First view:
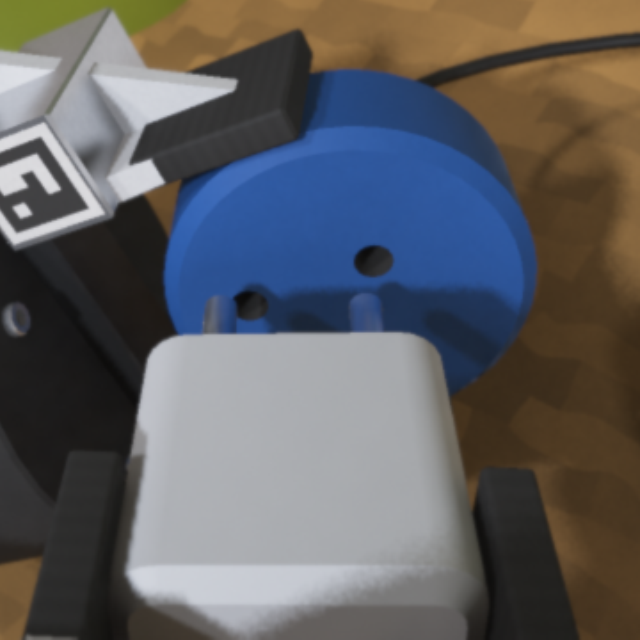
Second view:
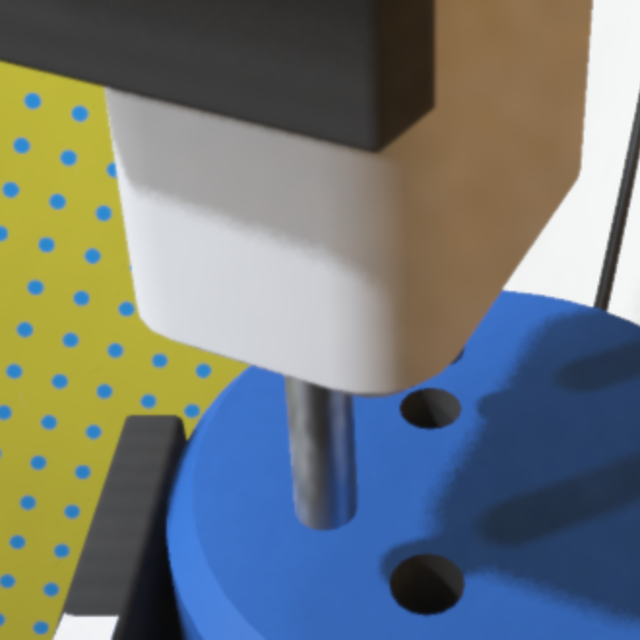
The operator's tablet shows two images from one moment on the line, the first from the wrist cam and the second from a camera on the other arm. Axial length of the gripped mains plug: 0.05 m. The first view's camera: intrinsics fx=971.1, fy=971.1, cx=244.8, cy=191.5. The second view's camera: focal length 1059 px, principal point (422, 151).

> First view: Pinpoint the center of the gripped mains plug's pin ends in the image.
(293, 304)
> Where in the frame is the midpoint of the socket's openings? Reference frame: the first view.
(310, 284)
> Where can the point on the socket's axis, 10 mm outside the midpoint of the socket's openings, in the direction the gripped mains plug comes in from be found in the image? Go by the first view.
(311, 330)
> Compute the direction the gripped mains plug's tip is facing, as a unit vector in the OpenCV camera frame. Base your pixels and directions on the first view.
[0.03, -0.53, 0.85]
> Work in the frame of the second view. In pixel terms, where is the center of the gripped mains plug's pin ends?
(387, 426)
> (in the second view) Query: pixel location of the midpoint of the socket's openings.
(428, 487)
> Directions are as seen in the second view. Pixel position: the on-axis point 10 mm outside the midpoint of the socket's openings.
(428, 389)
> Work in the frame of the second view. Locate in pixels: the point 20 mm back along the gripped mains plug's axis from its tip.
(381, 197)
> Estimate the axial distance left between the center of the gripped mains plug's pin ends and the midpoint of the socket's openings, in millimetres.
7.5 mm
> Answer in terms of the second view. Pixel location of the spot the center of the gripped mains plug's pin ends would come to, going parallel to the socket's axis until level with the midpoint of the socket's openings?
(389, 498)
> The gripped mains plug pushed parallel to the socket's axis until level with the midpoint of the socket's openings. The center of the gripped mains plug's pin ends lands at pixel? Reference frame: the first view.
(292, 270)
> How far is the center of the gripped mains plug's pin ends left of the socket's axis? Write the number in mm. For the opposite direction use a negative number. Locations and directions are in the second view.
3.2
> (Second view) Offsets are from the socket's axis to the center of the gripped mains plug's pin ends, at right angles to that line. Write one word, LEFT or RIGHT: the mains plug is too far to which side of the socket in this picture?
LEFT
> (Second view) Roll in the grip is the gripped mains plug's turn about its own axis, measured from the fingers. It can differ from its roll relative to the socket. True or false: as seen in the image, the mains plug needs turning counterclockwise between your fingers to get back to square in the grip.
False
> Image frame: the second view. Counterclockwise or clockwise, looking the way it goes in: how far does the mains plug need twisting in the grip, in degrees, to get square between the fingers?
clockwise, 3 degrees
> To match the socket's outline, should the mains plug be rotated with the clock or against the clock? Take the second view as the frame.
against
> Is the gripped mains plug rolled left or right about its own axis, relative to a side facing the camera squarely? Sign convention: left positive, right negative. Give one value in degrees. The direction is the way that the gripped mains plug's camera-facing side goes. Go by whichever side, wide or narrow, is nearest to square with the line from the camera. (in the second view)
27
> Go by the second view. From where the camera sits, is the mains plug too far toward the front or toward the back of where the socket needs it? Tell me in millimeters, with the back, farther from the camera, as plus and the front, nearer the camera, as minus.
-1.1 mm
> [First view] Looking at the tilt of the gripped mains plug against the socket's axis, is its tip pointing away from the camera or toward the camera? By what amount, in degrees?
0°
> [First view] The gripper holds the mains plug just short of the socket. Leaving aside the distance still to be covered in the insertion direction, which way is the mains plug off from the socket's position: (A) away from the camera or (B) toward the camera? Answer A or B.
B
